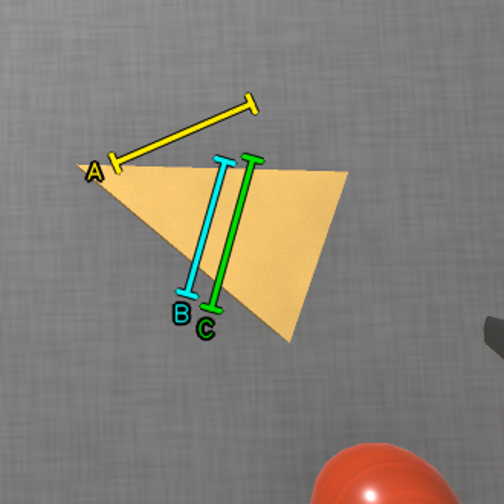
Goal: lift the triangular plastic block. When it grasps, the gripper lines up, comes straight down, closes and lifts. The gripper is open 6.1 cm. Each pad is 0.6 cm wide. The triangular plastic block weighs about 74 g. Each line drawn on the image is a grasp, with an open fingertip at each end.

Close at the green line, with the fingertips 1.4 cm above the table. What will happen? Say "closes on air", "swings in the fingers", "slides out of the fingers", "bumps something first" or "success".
success
